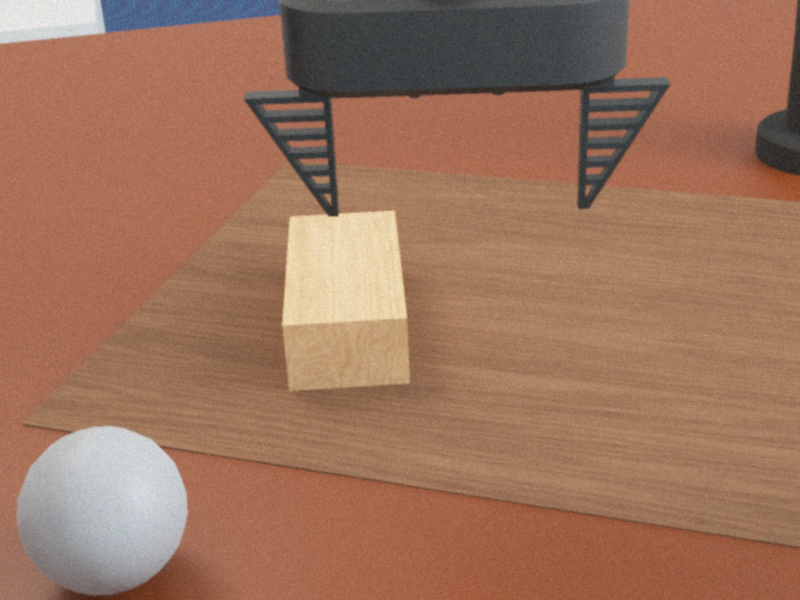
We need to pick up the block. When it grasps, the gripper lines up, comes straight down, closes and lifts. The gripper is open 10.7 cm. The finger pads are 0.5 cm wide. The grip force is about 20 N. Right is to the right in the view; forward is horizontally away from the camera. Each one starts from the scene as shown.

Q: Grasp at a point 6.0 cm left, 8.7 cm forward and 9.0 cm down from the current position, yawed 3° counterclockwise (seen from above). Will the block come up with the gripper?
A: Yes.

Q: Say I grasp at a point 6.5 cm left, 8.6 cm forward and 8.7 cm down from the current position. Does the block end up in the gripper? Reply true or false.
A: true

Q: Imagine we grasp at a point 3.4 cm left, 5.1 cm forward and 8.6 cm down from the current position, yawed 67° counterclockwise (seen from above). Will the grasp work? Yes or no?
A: No
